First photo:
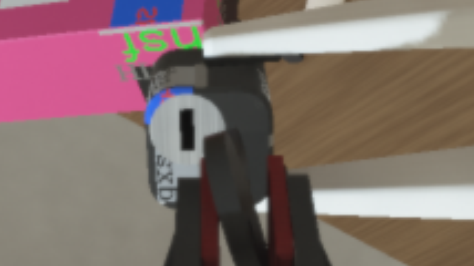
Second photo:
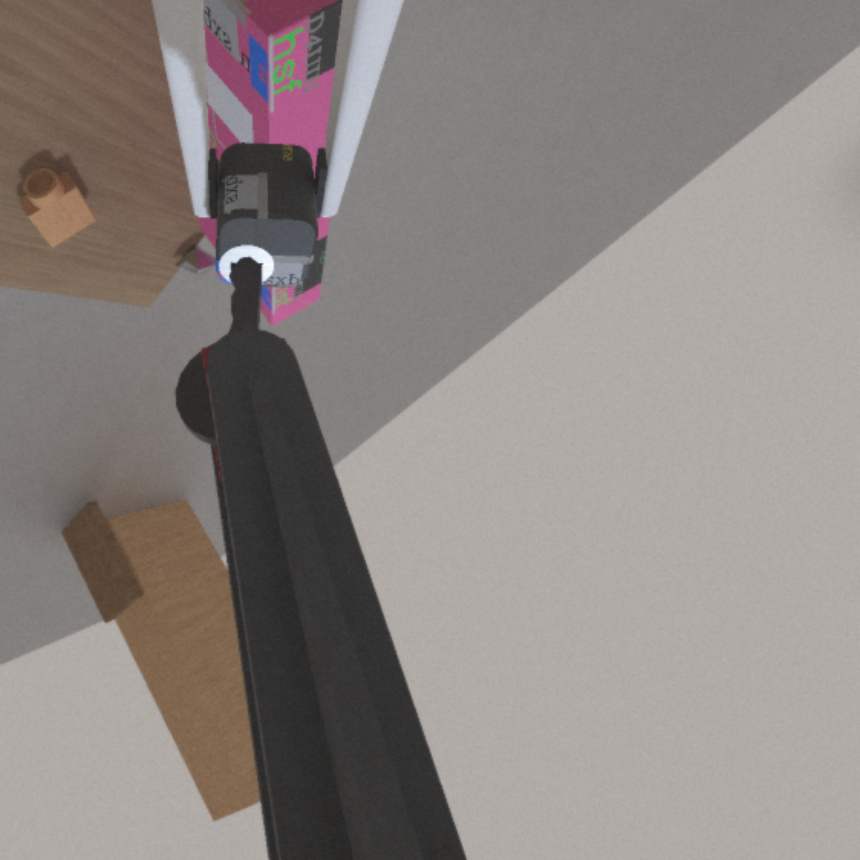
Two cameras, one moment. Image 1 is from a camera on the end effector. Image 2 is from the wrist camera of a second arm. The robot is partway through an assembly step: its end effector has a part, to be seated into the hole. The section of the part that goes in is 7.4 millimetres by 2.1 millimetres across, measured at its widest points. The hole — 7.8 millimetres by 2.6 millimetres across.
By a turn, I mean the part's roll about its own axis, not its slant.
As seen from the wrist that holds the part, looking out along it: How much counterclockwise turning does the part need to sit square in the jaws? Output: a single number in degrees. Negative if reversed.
-16.2

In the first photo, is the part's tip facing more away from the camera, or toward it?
away
